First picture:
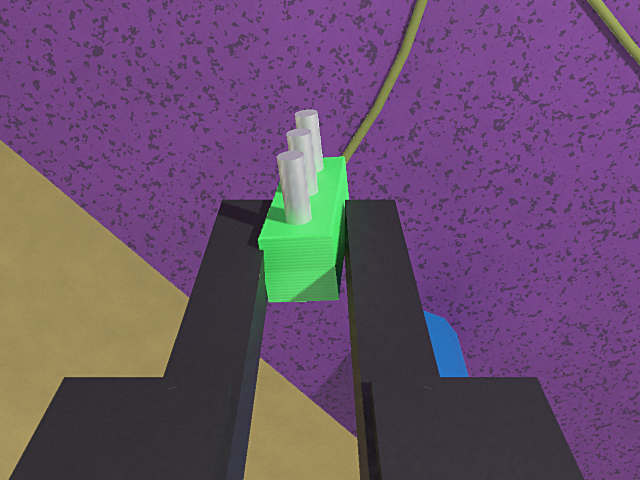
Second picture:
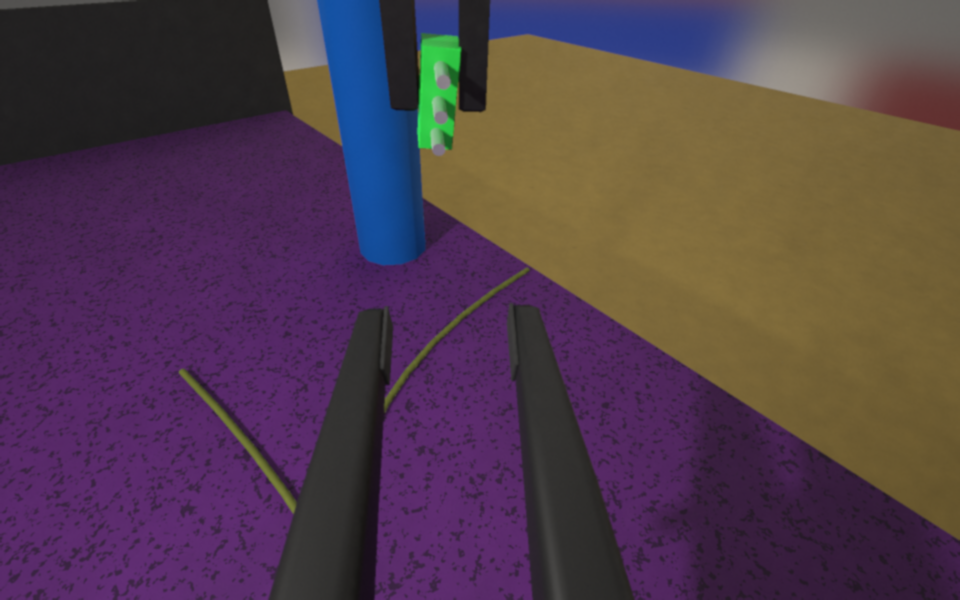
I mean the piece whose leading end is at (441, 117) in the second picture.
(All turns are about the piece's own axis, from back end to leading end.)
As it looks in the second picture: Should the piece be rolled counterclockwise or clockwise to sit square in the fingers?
counterclockwise
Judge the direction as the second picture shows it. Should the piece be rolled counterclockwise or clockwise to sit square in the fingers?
counterclockwise
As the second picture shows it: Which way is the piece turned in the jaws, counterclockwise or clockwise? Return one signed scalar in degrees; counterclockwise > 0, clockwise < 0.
-5
